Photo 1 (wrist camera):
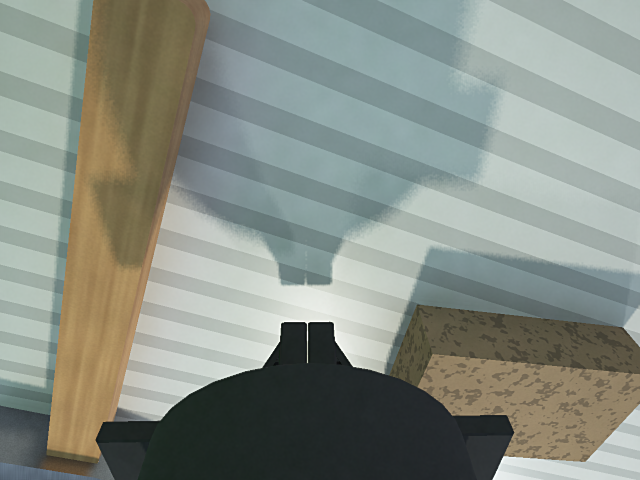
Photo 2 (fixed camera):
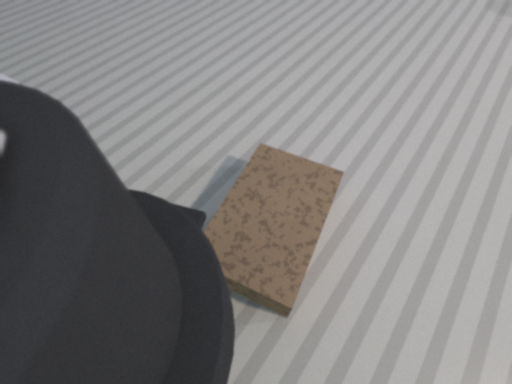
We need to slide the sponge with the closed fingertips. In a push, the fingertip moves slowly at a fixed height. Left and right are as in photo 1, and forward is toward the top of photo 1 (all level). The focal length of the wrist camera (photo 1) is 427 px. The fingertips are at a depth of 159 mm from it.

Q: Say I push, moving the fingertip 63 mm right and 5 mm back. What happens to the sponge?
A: It slides, and turns clockwise by about 20° (seen from above).

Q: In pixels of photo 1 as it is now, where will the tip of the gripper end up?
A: (472, 335)

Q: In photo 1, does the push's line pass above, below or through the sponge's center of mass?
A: Above it

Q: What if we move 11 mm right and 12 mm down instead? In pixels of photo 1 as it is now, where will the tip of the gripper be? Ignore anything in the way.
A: (334, 307)

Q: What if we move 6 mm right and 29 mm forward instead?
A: (324, 266)

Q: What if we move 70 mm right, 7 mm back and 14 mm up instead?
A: (504, 369)
